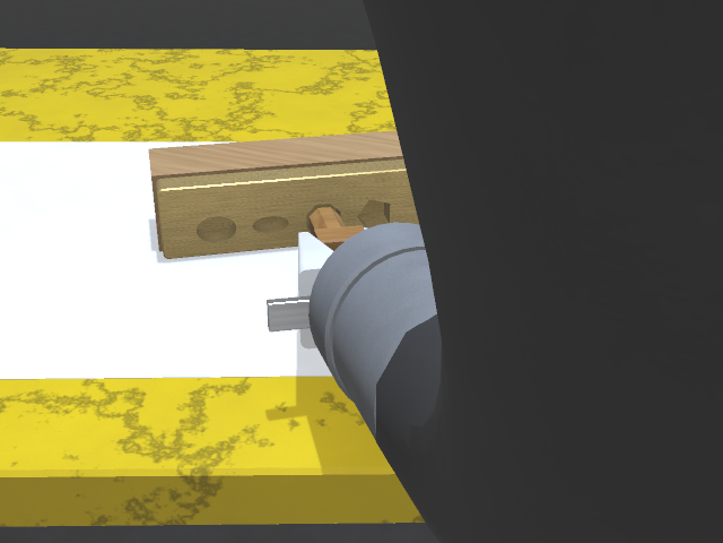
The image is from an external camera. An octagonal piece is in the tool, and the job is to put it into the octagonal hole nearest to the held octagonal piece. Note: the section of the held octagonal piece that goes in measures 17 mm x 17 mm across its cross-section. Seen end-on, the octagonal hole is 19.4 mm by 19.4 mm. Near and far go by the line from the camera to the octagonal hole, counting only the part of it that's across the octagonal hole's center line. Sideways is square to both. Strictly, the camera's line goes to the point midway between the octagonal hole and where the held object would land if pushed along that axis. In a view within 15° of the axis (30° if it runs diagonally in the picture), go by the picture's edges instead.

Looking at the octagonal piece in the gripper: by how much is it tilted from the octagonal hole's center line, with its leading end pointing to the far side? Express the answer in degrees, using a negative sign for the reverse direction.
1
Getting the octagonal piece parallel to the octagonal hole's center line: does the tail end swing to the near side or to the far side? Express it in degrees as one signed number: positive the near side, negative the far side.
-1
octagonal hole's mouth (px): (323, 219)
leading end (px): (324, 221)
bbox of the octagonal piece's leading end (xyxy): [309, 207, 339, 235]
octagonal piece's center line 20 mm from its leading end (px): (331, 236)
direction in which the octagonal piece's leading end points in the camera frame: [-0.24, -0.46, 0.86]
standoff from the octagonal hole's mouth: 2.3 mm
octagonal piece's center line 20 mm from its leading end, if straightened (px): (331, 237)
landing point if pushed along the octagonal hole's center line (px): (323, 219)
